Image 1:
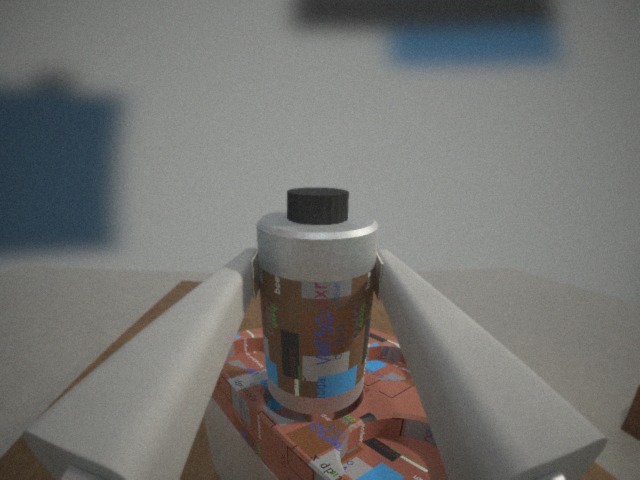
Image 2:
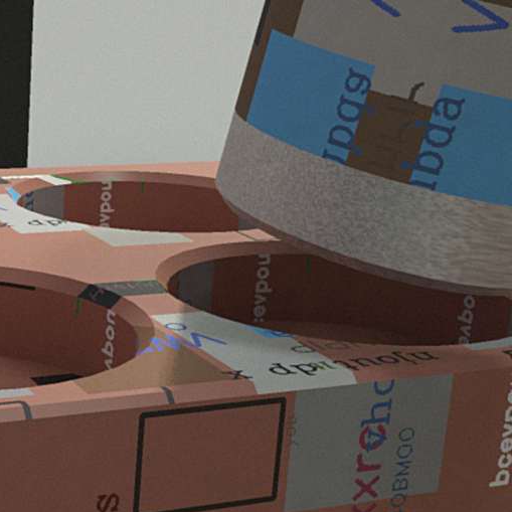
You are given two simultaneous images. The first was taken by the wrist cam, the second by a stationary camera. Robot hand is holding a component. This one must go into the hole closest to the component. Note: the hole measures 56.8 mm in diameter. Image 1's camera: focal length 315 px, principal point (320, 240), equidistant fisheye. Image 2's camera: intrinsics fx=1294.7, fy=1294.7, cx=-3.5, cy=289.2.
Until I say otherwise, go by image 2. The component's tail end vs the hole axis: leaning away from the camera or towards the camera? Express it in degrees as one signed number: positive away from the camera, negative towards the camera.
-1

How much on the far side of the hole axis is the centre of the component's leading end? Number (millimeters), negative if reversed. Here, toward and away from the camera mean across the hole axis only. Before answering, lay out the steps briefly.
Image 2: bottom at (375, 233), hole at (343, 285)
Image 1: bottom at (315, 382), hole at (311, 391)
Let g be the gap along the axis, d the offset away from image 2's camera, and s the offset to the right in image 2
s ≈ 4.0 mm
In image 2 it looks 8.8 mm out along the axis: 0.97 g + 0.26 d = 8.8
In image 1 it looks 1.9 mm across the axis (right is positive): 1.0 d + 0.01 s = 1.9
Solving: g = 8.6 mm, d = 1.9 mm
Answer: 1.9

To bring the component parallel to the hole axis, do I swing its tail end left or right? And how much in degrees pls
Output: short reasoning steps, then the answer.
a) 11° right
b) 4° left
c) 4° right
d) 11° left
Bottom at (375, 233)
30 mm back along its center line: (435, 50)
If it were straight, that would be at (397, 44)
The difference has a component of 38.9 px right
At about 6.82 px/mm, that's 38.9 / 6.82 = 5.7 mm
Its tail end leans asin(5.7 / 30) = 11° that way, so its bottom points left
Answer: d
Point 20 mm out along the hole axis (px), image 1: (312, 362)
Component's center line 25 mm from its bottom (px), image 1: (315, 347)
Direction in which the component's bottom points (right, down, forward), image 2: [-0.21, 0.92, 0.34]
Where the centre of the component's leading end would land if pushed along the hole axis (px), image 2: (369, 285)
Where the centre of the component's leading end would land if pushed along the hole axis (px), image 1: (315, 394)

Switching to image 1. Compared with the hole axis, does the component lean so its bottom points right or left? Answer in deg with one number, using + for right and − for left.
1
